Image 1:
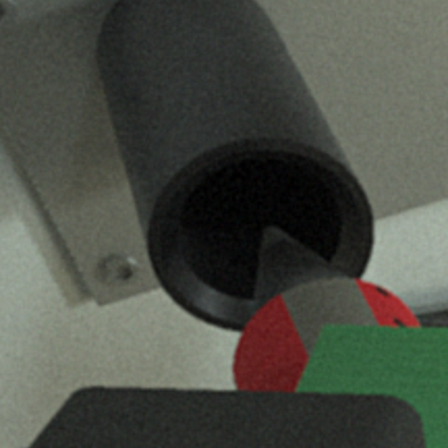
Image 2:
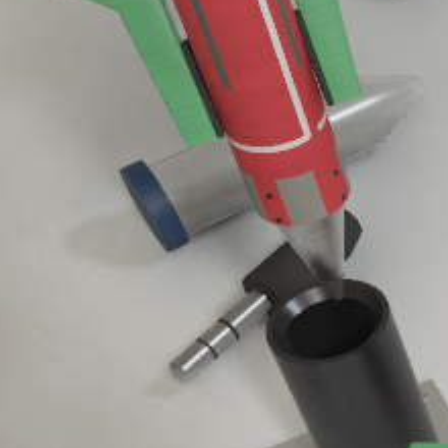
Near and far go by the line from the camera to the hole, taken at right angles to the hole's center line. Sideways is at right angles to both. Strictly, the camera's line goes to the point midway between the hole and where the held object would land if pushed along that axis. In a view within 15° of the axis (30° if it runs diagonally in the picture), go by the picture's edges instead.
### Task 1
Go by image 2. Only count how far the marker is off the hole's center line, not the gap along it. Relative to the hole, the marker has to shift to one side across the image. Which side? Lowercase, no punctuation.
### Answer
left
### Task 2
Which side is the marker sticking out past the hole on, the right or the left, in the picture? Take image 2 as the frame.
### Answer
right
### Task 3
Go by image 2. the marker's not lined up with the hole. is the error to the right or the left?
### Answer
to the right
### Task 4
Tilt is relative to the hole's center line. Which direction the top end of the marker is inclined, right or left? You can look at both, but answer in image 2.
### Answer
It is inclined to the right.
